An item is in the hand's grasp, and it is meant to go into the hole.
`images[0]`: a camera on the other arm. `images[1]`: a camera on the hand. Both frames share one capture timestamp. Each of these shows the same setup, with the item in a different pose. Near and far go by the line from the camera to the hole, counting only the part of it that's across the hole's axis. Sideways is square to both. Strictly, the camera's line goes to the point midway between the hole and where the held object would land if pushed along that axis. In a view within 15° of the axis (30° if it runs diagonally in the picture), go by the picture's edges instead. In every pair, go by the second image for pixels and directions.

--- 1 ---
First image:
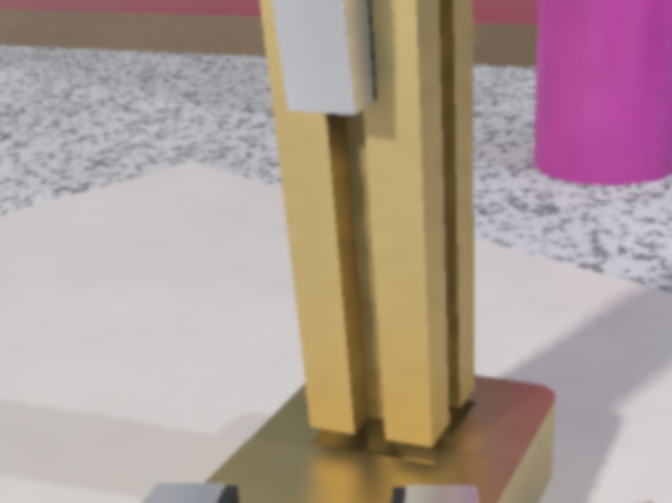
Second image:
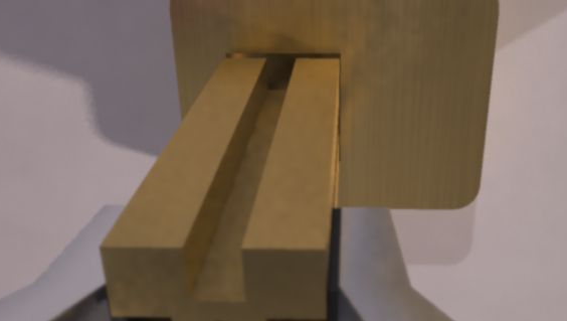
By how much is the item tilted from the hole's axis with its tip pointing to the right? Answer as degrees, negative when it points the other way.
0
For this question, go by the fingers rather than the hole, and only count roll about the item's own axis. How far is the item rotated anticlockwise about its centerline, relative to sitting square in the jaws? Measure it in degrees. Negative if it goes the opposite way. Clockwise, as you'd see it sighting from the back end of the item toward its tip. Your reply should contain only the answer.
0
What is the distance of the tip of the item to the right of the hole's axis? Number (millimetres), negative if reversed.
0.0
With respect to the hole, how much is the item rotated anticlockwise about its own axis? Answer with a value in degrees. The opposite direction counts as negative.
0
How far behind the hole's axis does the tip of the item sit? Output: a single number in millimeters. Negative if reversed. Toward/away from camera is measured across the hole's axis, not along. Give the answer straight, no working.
0.0
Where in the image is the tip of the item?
[283, 114]

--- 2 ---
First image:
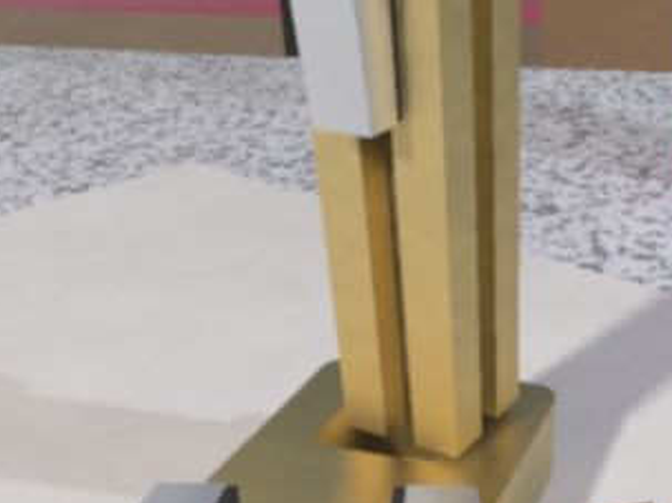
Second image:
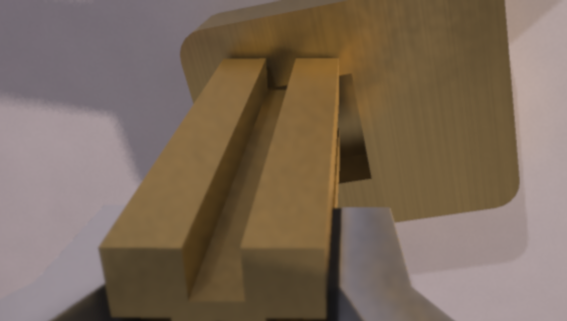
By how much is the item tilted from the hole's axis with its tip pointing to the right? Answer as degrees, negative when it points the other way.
-3
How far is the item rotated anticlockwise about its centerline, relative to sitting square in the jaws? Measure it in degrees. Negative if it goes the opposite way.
+1
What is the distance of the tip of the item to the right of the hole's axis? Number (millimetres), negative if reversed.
-8.4
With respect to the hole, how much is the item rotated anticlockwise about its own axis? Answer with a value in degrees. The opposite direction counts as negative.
-11
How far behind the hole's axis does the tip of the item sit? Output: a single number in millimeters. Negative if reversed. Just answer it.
-4.4
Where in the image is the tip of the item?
[283, 114]

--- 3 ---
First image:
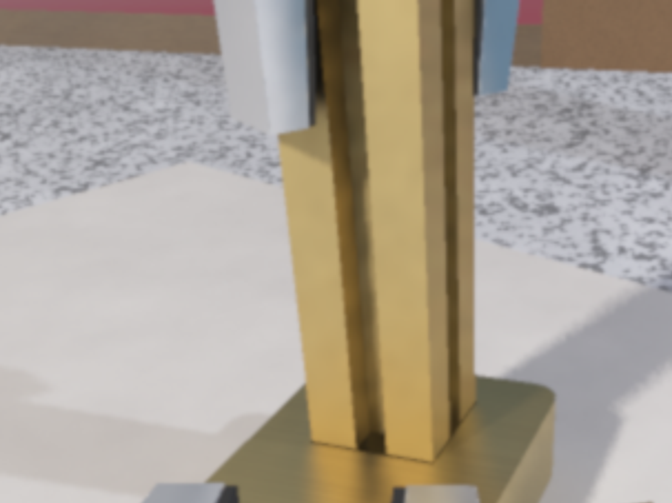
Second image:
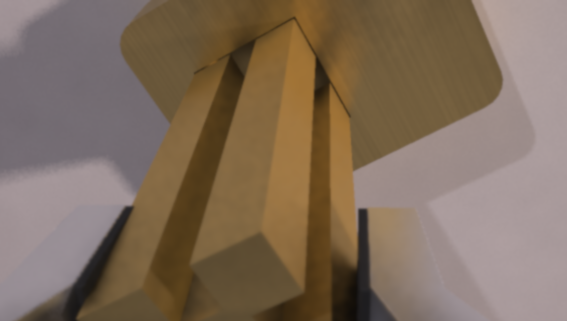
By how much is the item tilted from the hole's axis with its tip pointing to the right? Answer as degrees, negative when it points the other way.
0
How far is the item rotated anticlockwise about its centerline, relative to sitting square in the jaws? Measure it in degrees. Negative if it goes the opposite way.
+28
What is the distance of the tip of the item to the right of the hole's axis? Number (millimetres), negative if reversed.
-0.1
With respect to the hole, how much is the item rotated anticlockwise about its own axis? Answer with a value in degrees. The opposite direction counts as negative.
0
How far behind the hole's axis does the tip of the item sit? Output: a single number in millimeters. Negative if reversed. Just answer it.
+0.1
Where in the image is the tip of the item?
[273, 96]

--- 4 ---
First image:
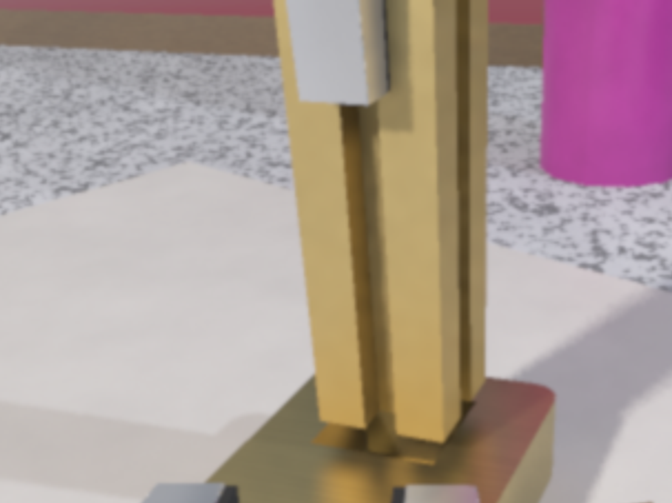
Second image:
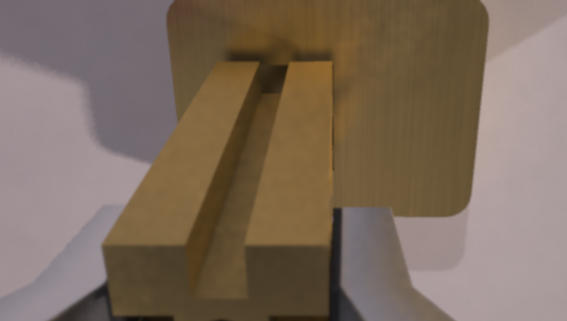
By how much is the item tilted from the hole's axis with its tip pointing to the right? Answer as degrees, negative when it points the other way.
-1
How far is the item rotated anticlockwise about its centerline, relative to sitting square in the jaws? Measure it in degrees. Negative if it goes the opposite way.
0
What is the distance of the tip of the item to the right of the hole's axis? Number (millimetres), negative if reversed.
-0.8
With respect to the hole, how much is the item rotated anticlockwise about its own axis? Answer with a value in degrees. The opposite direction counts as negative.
0
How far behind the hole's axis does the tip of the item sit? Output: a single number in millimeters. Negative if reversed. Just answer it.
-2.6
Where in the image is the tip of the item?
[276, 117]

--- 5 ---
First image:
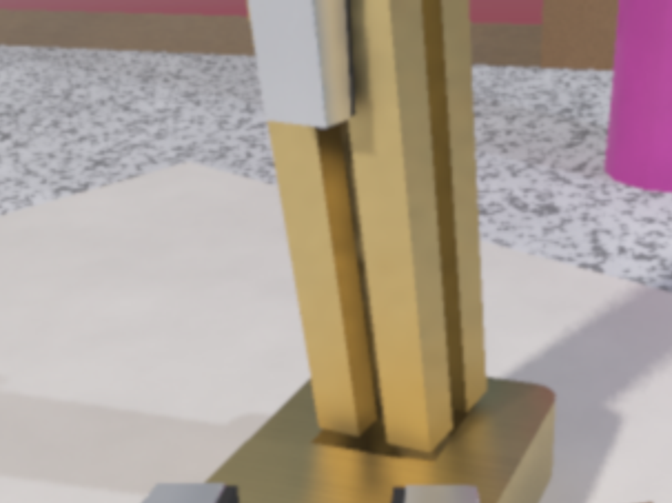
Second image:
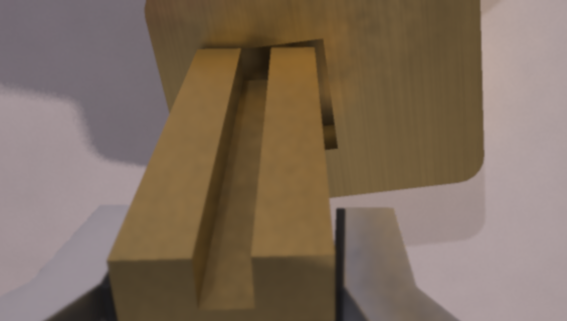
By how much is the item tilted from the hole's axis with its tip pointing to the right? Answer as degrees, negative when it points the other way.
-3
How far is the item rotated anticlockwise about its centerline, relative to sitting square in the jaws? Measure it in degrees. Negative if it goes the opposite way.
0
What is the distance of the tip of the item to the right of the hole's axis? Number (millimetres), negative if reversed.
-3.9
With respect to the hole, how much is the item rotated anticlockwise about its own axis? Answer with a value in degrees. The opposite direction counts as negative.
-7
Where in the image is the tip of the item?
[259, 104]
